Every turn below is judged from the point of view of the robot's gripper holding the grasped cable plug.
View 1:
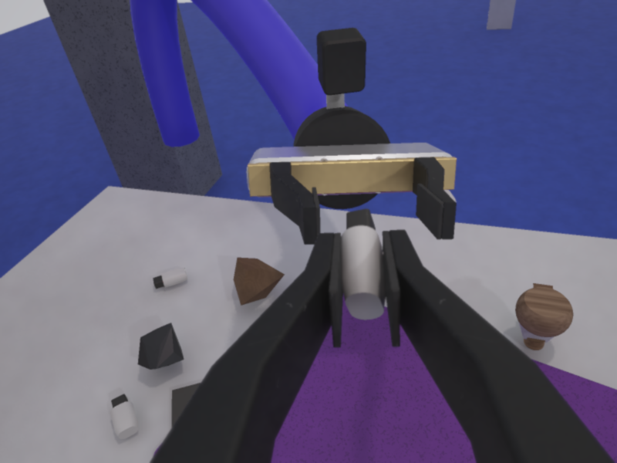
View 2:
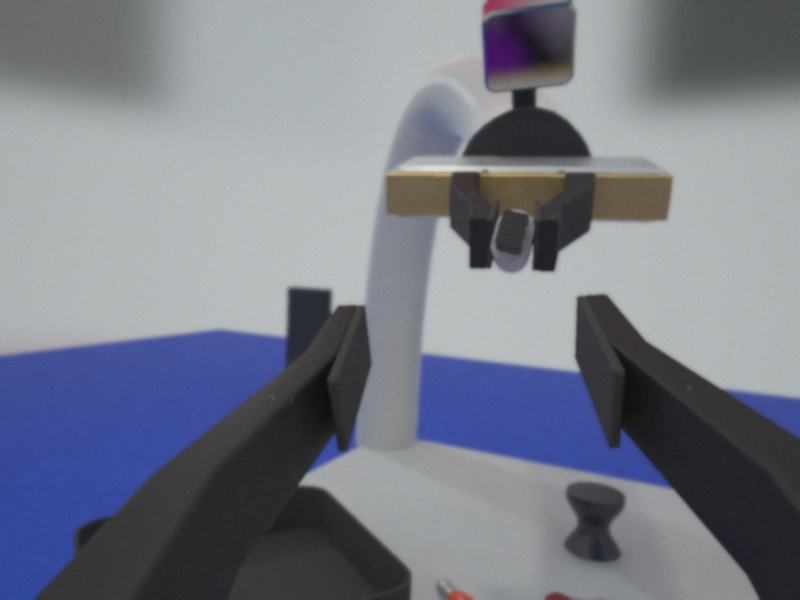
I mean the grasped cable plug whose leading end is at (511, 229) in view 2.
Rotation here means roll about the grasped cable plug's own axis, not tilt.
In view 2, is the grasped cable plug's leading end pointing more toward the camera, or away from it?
Toward

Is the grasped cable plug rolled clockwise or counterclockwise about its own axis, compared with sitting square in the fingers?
Counterclockwise

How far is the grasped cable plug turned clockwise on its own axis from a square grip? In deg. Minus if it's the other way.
-12
